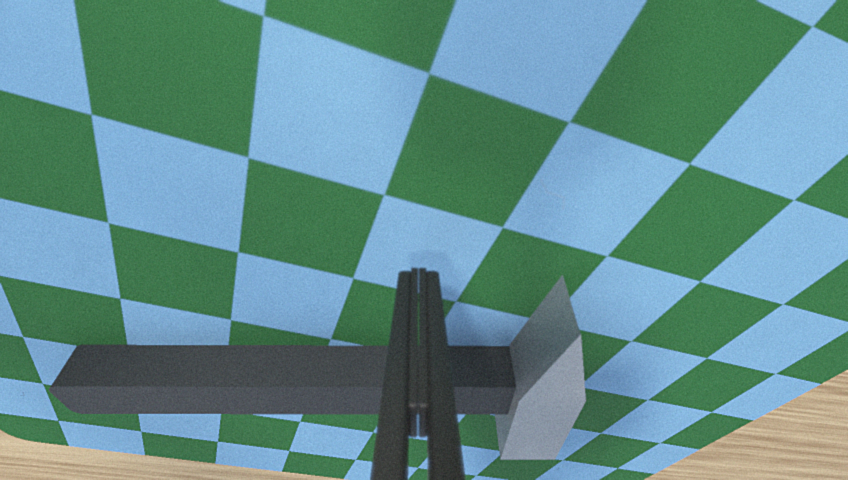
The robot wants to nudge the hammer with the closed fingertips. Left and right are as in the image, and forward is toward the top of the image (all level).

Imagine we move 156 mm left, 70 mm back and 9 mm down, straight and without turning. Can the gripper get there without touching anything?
No

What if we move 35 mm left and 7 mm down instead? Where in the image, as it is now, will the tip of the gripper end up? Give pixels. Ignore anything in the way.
[294, 266]

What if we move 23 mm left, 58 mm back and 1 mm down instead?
[357, 390]
